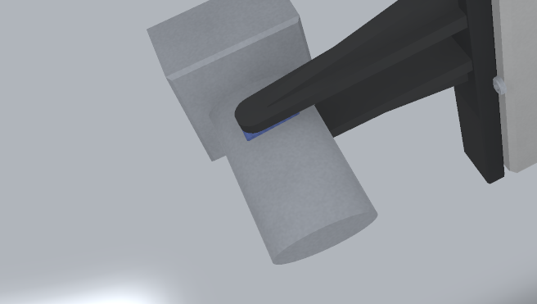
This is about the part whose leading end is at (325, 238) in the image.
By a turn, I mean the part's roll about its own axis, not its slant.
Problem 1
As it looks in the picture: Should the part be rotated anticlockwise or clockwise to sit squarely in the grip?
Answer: anticlockwise
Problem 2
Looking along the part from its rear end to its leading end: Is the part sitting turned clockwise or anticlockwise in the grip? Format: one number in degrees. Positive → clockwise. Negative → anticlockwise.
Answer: -5
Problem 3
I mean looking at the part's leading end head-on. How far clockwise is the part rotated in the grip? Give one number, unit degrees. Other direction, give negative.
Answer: +5
